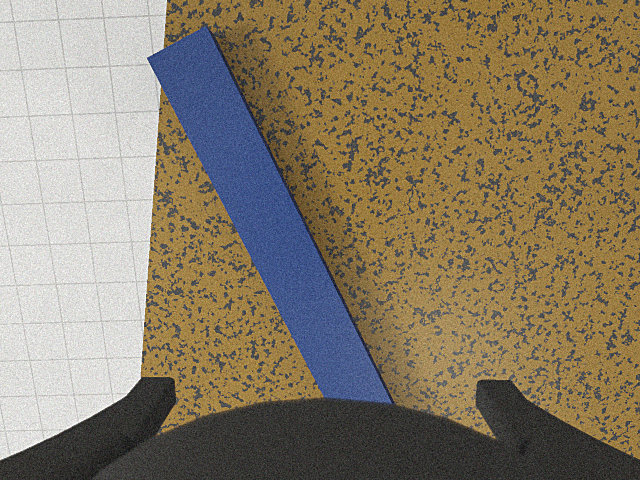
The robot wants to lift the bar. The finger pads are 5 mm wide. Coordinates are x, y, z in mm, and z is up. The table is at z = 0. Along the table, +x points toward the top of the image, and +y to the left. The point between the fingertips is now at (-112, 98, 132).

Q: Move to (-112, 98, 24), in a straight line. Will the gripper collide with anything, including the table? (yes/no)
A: no

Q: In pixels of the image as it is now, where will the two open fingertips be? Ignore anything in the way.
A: (248, 278) and (402, 278)

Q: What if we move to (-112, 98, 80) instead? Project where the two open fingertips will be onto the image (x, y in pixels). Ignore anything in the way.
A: (222, 318) and (428, 319)

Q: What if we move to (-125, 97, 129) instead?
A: (185, 429) and (472, 432)

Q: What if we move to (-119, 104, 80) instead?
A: (205, 334) and (410, 336)

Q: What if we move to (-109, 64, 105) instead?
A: (304, 339) and (550, 340)

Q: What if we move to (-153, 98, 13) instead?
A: (254, 343) and (396, 344)

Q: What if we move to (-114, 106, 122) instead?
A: (161, 378) and (435, 380)

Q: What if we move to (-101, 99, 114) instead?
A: (190, 325) and (454, 326)
